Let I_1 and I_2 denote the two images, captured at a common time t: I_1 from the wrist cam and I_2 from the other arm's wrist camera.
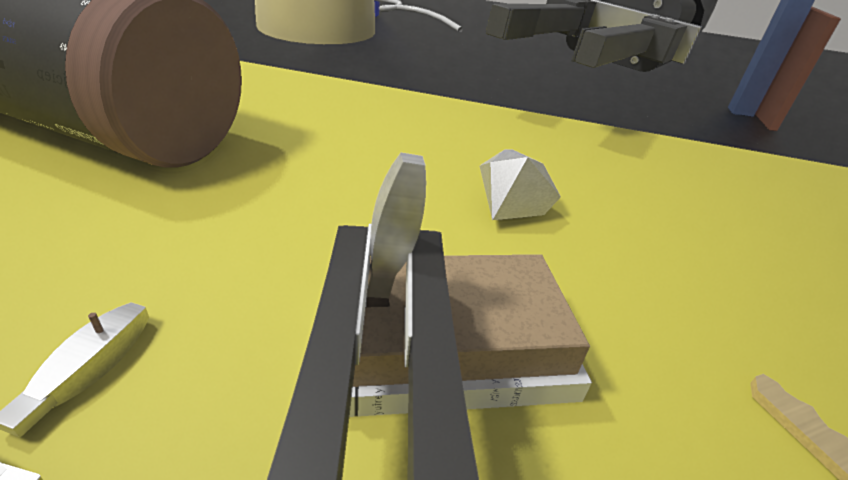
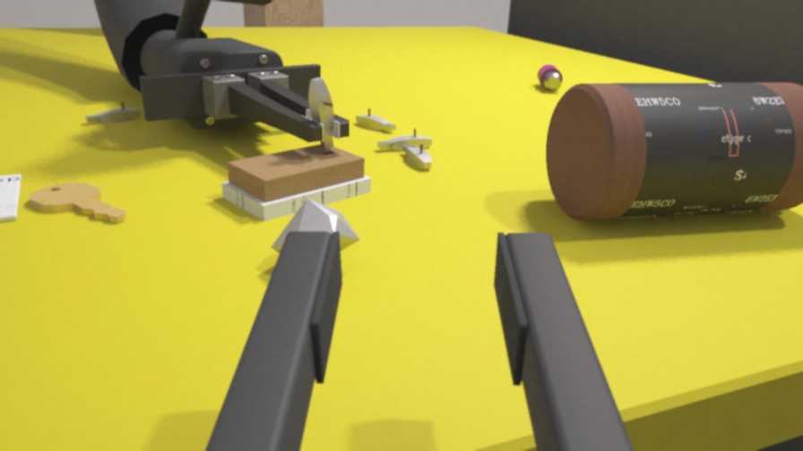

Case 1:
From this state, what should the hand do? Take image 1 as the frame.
Swing the grasped insert's back end 9° left, pivoting on its leading end. Then slide it straight in.
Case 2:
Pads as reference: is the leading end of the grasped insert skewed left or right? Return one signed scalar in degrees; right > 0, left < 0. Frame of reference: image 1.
-9
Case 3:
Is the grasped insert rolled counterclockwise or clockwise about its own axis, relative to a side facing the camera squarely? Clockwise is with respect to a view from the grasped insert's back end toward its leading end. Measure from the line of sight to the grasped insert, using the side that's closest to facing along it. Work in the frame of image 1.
Counterclockwise
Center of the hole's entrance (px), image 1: (376,300)
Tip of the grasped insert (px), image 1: (376,292)
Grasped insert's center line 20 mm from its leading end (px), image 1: (397,215)
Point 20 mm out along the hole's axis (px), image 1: (379,224)
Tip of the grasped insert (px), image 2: (327,147)
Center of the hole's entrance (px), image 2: (327,153)
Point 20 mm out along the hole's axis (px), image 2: (327,110)
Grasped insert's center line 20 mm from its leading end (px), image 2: (321,105)
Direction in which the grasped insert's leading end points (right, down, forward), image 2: [0.09, 0.87, 0.49]
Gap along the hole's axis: 2.5 mm
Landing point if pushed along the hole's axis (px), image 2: (327,152)
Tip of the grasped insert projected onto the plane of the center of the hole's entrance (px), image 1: (376,301)
